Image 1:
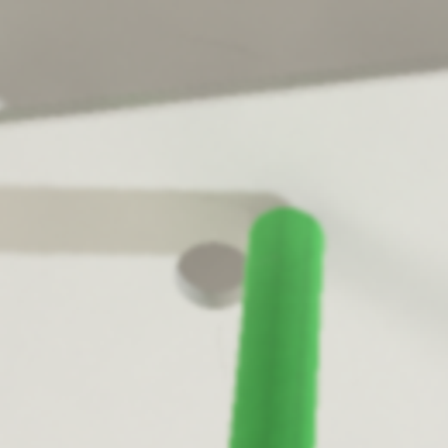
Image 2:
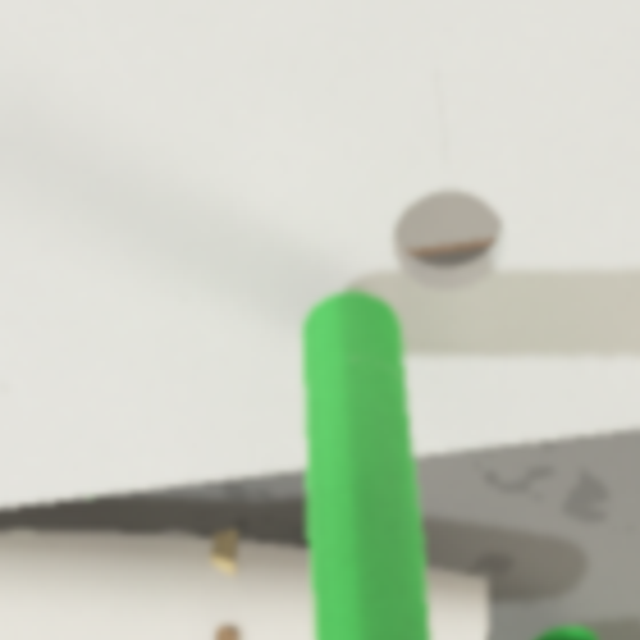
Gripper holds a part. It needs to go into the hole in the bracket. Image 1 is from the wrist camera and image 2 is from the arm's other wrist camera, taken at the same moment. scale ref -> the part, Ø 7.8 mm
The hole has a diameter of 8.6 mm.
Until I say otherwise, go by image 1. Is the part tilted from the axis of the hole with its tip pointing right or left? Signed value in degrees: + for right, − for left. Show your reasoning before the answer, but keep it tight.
Tip at (286, 240)
30 mm back along its center line: (272, 439)
If it were straight, that would be at (286, 440)
The difference has a component of 14.3 px left
At about 11.27 px/mm, that's 14.3 / 11.27 = 1.3 mm
Its rear end leans asin(1.3 / 30) = 2° that way, so its tip points right
Answer: 2
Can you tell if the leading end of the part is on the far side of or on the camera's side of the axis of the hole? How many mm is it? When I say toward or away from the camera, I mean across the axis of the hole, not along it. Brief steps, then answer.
Image 1: tip at (286, 240), hole at (214, 276)
Image 2: tip at (351, 334), hole at (448, 241)
Let g be the gap along the axis, d the offset away from image 1's camera, and s the offset to the right in image 1
s ≈ 7.3 mm
In image 1 it looks -3.9 mm out along the axis: 0.59 g + 0.81 d - 0.03 s = -3.9
In image 2 it looks 6.3 mm out along the axis: 0.55 g - 0.84 d - 0.06 s = 6.3
Solving: g = 2.5 mm, d = -6.4 mm
Answer: camera's side, 6.4 mm
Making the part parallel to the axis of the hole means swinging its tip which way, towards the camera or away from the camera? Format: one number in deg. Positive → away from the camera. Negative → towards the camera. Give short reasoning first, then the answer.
If it were straight, the part would be seen about 35° from end-on
It's seen about 34° from end-on
Its rear end leans 35 - 34 = 1° towards the camera, so its tip points away from the camera
Answer: -1
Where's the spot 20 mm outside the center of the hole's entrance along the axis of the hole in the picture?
(208, 401)
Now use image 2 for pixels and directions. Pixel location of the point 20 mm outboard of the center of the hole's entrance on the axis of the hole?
(457, 407)
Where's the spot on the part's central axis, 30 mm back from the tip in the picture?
(370, 603)
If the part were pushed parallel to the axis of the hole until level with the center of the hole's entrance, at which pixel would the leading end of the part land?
(351, 314)
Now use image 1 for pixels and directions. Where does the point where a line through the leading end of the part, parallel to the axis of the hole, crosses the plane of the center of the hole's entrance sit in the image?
(286, 225)
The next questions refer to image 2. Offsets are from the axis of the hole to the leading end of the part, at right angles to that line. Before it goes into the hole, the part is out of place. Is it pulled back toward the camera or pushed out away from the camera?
Pushed out
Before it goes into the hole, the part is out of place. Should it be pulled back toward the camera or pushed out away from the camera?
Pulled back
